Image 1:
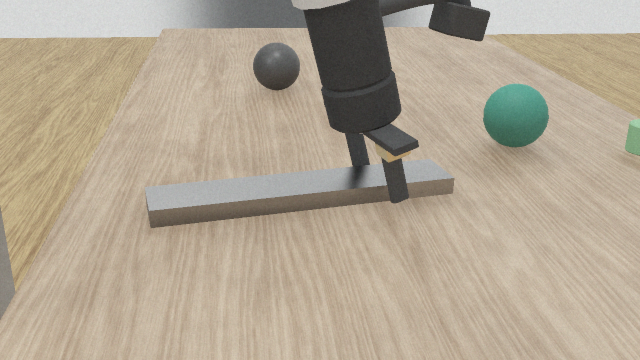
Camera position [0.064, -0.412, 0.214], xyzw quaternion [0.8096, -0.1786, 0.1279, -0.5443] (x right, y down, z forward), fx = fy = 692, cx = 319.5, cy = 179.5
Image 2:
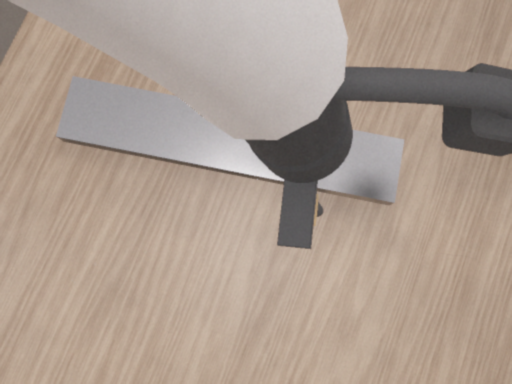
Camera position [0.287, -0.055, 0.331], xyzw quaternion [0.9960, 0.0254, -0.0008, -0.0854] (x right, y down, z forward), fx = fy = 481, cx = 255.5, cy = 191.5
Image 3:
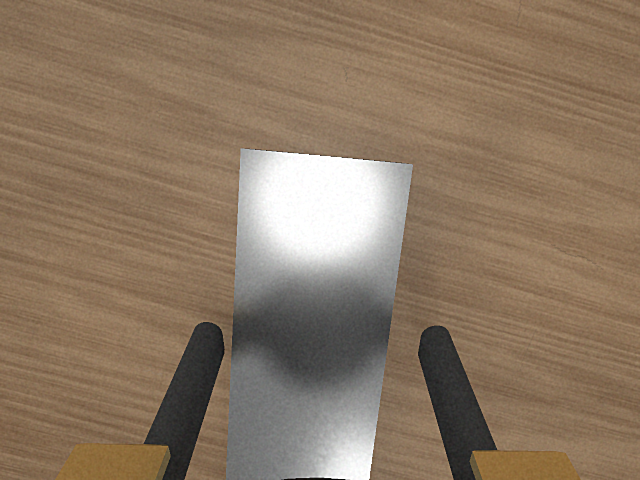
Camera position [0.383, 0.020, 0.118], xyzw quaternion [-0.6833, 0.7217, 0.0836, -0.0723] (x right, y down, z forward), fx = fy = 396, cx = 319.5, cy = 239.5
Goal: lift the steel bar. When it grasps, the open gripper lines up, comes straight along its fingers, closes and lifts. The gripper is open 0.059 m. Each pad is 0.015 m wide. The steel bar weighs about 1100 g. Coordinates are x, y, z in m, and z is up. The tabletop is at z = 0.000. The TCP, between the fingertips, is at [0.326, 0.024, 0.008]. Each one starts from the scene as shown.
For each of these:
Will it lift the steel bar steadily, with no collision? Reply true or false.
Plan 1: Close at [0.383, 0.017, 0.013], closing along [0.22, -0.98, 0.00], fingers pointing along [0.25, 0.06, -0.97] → false
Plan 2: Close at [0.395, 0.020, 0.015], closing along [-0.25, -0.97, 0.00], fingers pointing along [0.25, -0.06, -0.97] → false
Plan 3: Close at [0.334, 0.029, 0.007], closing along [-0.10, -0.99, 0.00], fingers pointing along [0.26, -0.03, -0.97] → false
